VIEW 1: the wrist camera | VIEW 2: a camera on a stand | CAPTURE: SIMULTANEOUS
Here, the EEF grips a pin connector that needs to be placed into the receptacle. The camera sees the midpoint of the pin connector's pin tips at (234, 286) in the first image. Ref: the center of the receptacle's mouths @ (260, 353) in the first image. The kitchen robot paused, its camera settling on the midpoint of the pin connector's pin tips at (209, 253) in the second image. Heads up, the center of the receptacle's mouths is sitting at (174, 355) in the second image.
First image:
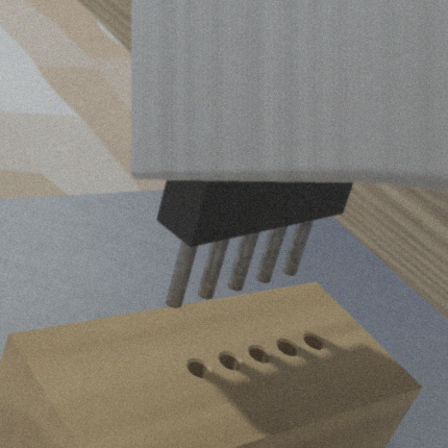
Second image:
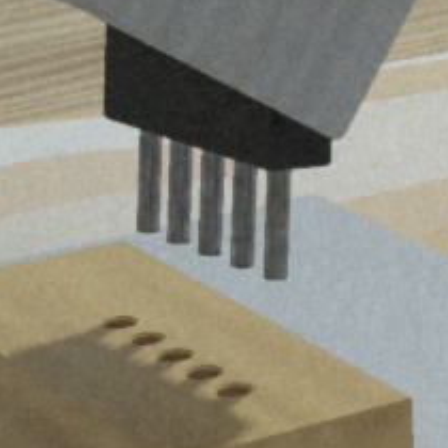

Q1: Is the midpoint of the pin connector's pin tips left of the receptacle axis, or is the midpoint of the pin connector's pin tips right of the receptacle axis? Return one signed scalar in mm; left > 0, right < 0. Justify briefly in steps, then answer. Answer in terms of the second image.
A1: Tip at (209, 253), receptacle at (174, 355)
Gap along the axis ≈ 6.9 mm
Pushed straight in, it lands at (213, 329)
Its miss has a component of 40.8 px right
Scale that way ≈ 11.93 px/mm
Offset = 40.8 / 11.93 = 3.4 mm
So: -3.4

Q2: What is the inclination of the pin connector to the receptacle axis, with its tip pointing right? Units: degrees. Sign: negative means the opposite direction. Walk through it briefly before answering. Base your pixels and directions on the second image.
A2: Tip at (209, 253)
10 mm back along its center line: (213, 139)
If it were straight, that would be at (203, 142)
The difference has a component of 10.0 px right
At about 11.96 px/mm, that's 10.0 / 11.96 = 0.8 mm
Its back end leans asin(0.8 / 10) = 5° that way, so its tip points left
So: -5

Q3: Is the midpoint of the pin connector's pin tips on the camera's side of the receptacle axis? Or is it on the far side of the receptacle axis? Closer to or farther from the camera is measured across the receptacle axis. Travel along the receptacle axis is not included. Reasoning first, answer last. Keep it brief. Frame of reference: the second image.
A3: The second image: tip at (209, 253), receptacle at (174, 355)
The first image: tip at (234, 286), receptacle at (260, 353)
Let g be the gap along the axis, d the offset away from the second image's camera, and s the offset to the right in the second image
s ≈ 3.4 mm
In the second image it looks 8.4 mm out along the axis: 0.94 g + 0.35 d = 8.4
In the first image it looks -6.5 mm across the axis (right is positive): -0.87 d - 0.49 s = -6.5
Solving: g = 6.9 mm, d = 5.6 mm
So: Far side

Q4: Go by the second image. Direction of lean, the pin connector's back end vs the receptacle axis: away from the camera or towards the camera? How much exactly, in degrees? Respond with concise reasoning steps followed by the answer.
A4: Tip at (209, 253)
10 mm back along its center line: (213, 139)
If it were straight, that would be at (203, 142)
The difference has a component of 3.2 px away from the camera
At about 3.3 px/mm, that's 3.2 / 3.3 = 1.0 mm
Its back end leans asin(1.0 / 10) = 6° that way, so its tip points towards the camera
So: 6° away

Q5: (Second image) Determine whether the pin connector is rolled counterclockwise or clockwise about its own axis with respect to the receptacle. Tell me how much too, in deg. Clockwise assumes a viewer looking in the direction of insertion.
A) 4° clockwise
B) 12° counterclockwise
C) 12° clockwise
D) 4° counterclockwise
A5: D
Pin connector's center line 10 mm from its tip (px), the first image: (255, 216)
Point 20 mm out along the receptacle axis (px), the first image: (323, 226)
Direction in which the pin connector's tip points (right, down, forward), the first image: [-0.23, 0.90, 0.38]
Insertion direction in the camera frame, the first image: [-0.33, 0.84, 0.42]
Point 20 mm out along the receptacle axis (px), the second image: (161, 127)
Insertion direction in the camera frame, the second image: [0.00, 0.96, 0.27]
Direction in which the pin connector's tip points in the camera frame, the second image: [-0.06, 0.99, 0.16]
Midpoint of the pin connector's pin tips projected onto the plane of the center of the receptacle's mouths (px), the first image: (215, 328)
